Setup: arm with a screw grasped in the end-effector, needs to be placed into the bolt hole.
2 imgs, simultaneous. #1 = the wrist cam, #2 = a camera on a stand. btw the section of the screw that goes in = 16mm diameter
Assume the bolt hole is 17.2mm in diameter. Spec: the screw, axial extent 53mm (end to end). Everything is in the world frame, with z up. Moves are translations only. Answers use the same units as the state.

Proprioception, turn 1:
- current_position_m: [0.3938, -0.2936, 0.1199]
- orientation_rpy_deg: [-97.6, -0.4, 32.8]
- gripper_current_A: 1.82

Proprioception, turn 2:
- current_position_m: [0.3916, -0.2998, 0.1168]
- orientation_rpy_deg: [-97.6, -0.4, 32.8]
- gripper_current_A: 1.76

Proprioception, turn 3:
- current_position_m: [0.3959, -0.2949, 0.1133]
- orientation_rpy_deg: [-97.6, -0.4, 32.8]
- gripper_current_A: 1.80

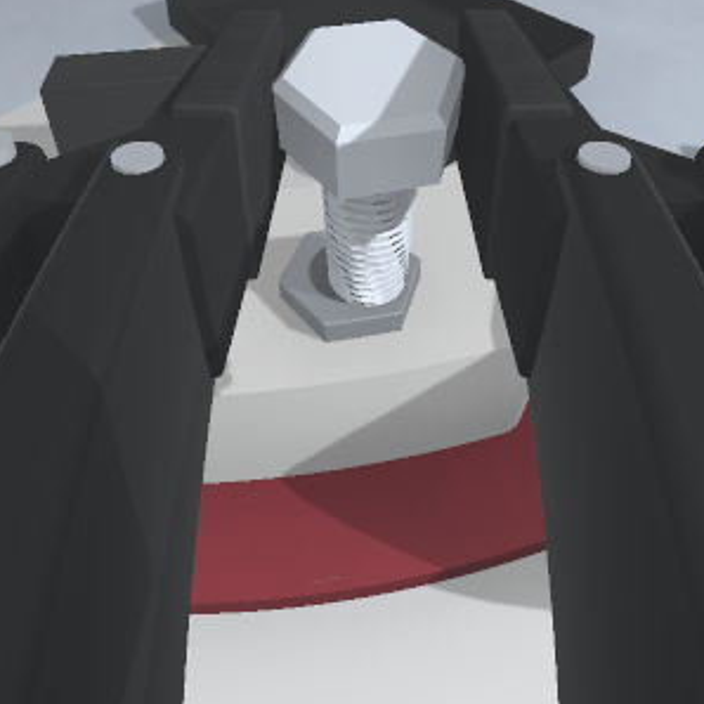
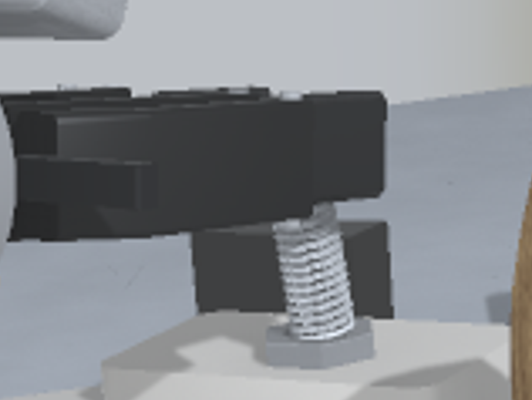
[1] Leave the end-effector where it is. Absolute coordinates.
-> [0.3959, -0.2949, 0.1133]

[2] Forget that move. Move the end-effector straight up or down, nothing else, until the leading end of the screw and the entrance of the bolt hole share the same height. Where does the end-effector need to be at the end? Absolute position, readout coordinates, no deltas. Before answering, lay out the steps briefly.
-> Now at [0.3959, -0.2949, 0.1133]
Move by [0.0000, 0.0000, -0.0011]
x: 0.3959 + 0.0000 = 0.3959
y: -0.2949 + 0.0000 = -0.2949
z: 0.1133 - 0.0011 = 0.1122
Answer: [0.3959, -0.2949, 0.1122]

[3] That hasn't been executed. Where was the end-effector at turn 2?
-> [0.3916, -0.2998, 0.1168]

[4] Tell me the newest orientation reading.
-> [-97.6, -0.4, 32.8]
